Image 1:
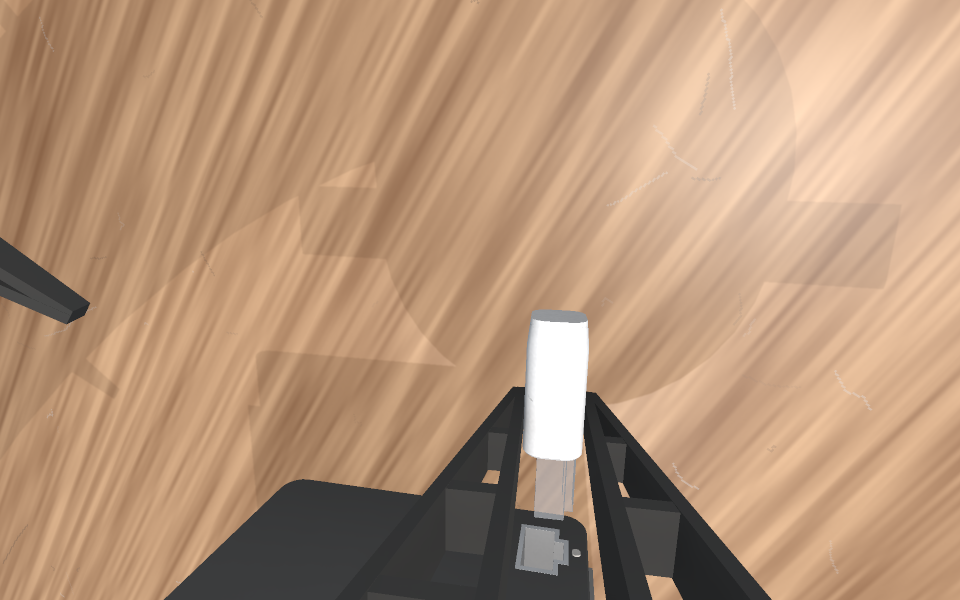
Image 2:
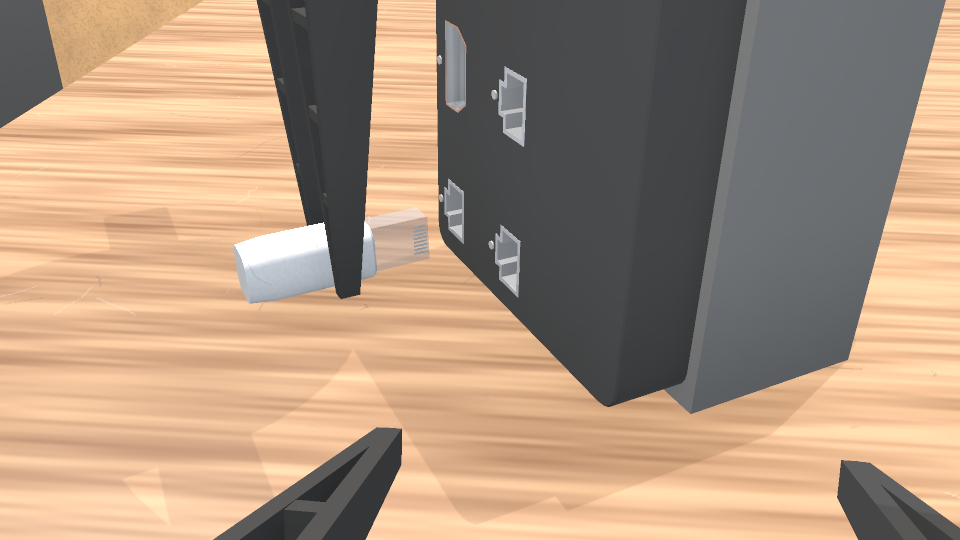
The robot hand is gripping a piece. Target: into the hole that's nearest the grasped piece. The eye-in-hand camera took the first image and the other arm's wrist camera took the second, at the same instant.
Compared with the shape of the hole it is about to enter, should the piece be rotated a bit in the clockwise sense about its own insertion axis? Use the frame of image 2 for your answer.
Yes

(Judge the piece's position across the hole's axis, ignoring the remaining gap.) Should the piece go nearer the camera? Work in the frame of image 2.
Yes

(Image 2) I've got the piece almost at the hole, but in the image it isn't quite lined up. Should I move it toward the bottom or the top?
top
